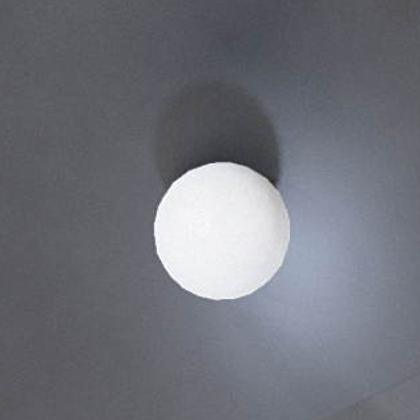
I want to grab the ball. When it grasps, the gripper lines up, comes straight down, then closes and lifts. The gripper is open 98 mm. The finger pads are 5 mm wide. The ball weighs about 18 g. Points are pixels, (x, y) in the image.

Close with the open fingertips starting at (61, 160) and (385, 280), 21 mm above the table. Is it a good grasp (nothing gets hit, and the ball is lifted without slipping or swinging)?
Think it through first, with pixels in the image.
Way in: clear.
The fingers overlap it by 17 mm from their tips.
Width at the pads: 36 mm
Once gripped, the pads press on it about 15° from head-on.
Weight: about 18 g
Center of mass: (222, 229), 4 mm horizontally from the middle of where it's gripped
The pads can hold that.
Answer: Yes.
